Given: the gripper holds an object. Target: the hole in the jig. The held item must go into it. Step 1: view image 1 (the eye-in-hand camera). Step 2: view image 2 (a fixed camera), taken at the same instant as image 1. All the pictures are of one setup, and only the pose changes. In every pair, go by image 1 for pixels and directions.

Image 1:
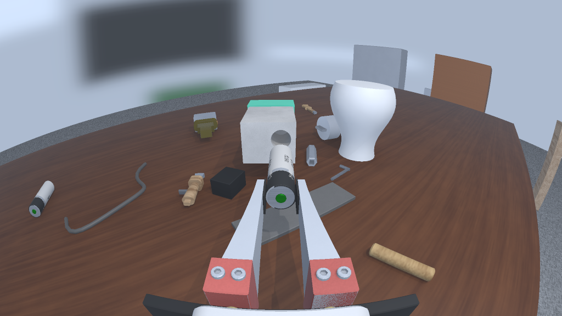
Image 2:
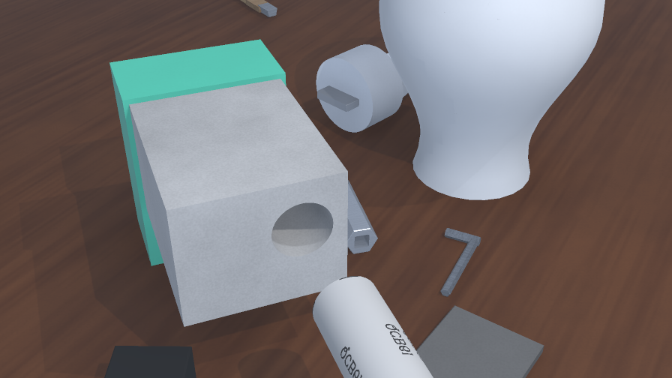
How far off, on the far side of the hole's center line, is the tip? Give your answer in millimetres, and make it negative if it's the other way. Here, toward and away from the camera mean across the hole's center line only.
0
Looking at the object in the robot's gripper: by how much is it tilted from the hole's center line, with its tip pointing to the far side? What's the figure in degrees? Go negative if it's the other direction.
0
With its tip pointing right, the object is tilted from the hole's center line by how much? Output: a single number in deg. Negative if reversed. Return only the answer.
0
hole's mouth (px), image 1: (281, 139)

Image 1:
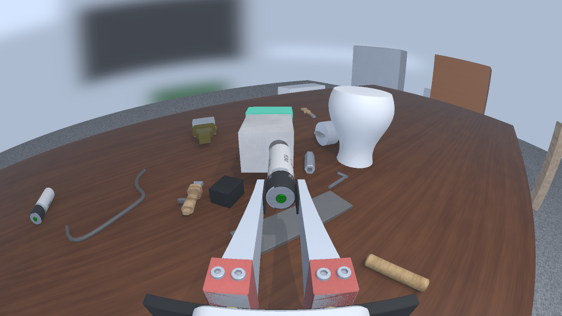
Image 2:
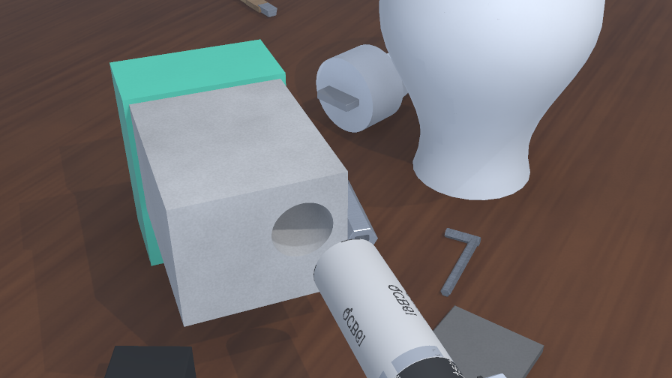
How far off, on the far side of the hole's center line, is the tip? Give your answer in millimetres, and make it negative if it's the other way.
-11
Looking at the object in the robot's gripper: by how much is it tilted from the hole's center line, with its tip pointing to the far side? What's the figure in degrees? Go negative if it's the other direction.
-1
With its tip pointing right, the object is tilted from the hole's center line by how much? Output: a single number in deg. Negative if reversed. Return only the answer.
0
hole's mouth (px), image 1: (278, 149)

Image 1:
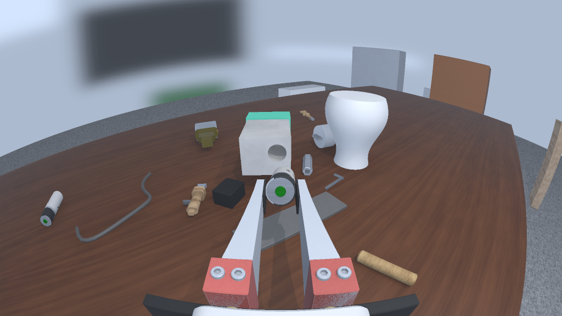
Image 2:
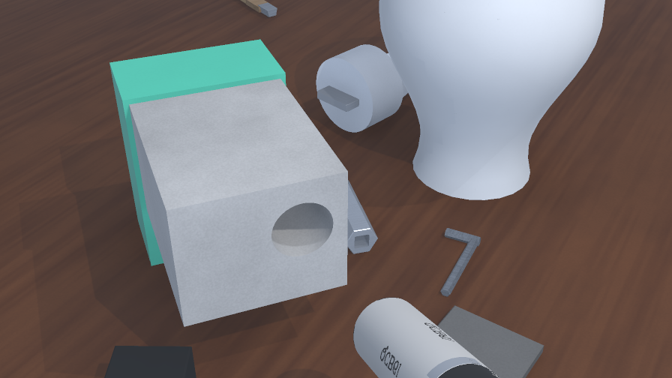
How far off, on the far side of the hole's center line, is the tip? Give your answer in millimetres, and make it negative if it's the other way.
0
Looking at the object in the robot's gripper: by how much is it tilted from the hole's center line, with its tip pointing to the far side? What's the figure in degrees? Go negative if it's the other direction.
+23
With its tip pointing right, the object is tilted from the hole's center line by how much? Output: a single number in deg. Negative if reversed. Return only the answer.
+3
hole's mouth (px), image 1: (277, 153)
